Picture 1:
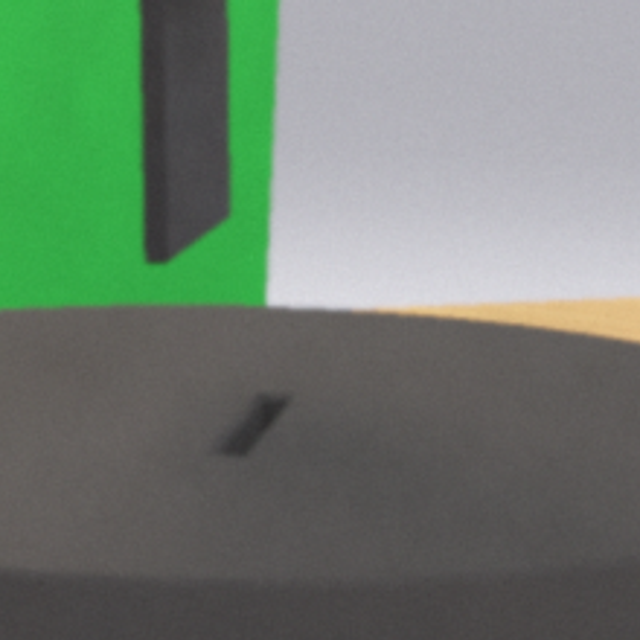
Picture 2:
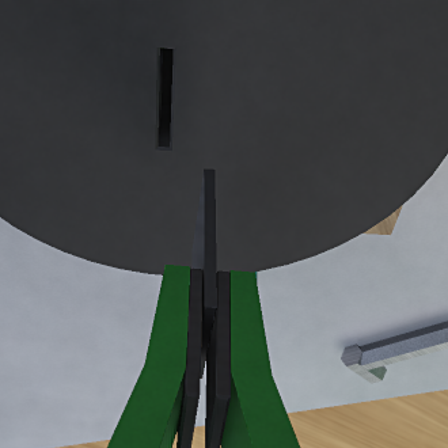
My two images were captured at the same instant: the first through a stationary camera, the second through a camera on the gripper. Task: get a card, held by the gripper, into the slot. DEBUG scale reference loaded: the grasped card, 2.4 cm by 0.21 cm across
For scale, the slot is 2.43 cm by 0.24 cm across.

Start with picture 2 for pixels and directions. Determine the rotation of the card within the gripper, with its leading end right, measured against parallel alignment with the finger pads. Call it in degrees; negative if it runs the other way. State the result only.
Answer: -2

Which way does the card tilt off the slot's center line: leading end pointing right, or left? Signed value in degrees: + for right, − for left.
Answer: -2

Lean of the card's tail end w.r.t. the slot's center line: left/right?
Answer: right

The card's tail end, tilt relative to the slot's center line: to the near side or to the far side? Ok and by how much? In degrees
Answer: 1 degree to the near side

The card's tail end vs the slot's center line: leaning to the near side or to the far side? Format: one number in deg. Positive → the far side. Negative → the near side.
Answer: -1

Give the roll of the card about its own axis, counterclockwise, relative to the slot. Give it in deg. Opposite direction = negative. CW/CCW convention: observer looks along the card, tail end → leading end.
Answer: -2

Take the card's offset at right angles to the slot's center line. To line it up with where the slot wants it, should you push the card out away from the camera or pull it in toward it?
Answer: Pull in

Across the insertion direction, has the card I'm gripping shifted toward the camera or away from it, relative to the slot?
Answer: It has shifted away from the camera.
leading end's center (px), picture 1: [188, 240]
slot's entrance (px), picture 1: [252, 423]
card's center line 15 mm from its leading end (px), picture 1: [186, 64]
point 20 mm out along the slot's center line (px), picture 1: [258, 177]
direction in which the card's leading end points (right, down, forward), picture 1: [0.04, 0.96, 0.29]
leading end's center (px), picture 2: [202, 211]
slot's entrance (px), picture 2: [165, 102]
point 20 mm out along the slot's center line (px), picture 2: [158, 179]
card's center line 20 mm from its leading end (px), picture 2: [203, 291]
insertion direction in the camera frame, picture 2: [0.06, -0.84, 0.54]
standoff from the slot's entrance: 12 mm
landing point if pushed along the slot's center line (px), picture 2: [204, 166]
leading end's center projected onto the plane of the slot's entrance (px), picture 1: [186, 379]

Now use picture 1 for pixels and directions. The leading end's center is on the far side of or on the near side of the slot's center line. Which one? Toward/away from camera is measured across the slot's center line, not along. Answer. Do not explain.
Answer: far side

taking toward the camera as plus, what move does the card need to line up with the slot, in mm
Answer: +18 mm

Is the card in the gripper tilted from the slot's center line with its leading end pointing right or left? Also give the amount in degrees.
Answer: 2 degrees right

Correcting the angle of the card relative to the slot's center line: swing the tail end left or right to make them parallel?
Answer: right
